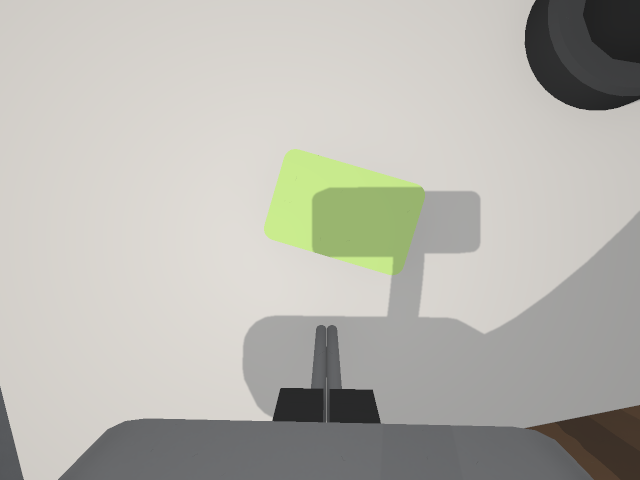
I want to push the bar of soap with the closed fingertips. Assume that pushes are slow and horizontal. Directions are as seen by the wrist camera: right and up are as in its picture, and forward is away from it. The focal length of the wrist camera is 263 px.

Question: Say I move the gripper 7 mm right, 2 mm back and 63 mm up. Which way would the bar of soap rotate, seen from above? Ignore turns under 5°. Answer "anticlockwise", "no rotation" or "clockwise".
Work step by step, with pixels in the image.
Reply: The push goes from (326, 336) to (337, 232).
In the image, it goes mostly up.
The center of mass is at (342, 213).
The push's line passes through the center of mass.
Pushing up, through the center of mass, slides it with almost no turn.
Answer: no rotation
